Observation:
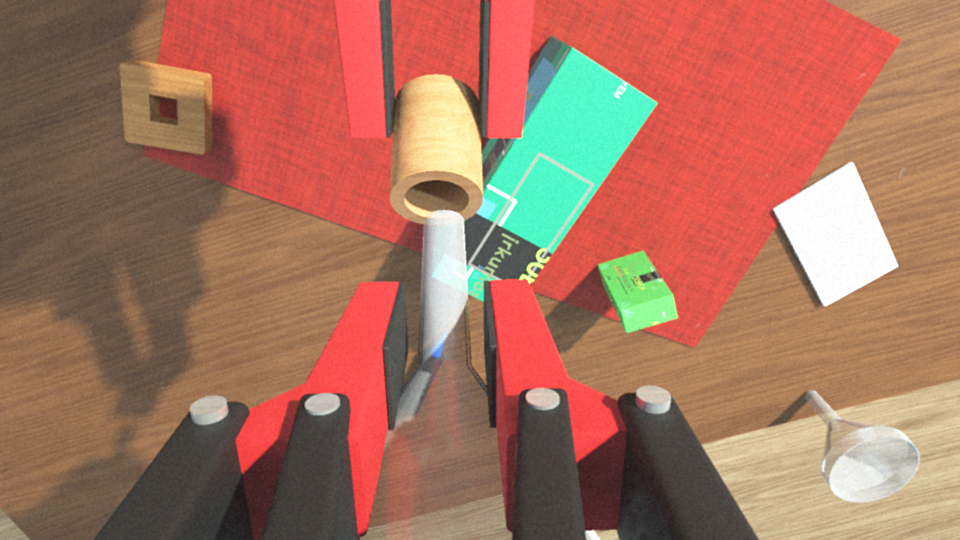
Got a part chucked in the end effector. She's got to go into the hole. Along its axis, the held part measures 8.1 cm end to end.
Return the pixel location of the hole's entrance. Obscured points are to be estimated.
[436, 199]
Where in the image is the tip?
[443, 219]
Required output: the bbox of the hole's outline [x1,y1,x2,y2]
[404, 180, 468, 217]
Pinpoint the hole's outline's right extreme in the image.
[469, 200]
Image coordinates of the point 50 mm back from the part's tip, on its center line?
[445, 443]
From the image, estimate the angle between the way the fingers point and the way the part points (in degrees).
46 degrees
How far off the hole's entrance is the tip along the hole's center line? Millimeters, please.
5.5 mm
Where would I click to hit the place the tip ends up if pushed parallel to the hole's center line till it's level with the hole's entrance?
[443, 200]
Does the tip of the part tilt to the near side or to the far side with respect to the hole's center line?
near side
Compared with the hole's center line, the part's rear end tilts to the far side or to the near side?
far side
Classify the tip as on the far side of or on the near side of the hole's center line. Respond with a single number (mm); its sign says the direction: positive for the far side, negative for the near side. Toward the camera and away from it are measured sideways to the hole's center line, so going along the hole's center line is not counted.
0.1
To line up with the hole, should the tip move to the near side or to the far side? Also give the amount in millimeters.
near side, 0.1 mm
